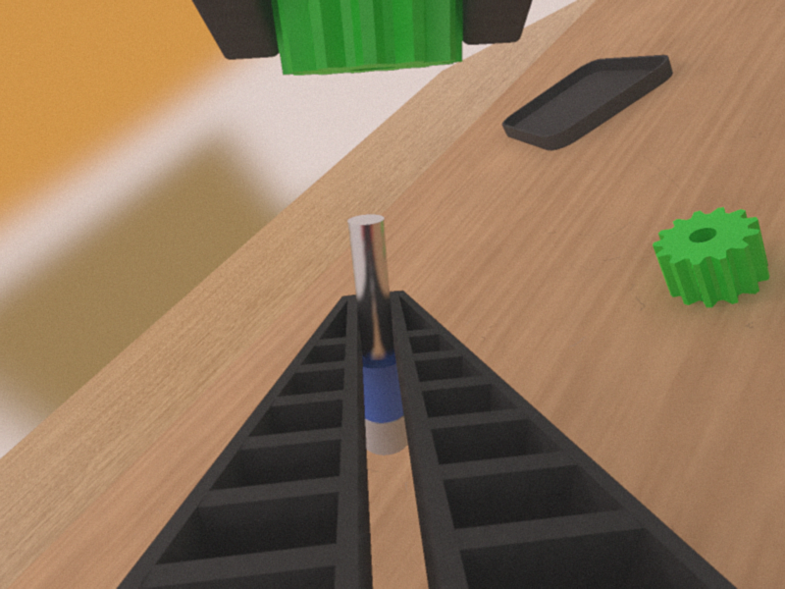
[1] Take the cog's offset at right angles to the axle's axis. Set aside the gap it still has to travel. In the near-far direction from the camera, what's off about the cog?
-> It's too far from the camera.
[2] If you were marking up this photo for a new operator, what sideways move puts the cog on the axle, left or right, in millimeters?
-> Left, 4.1 mm
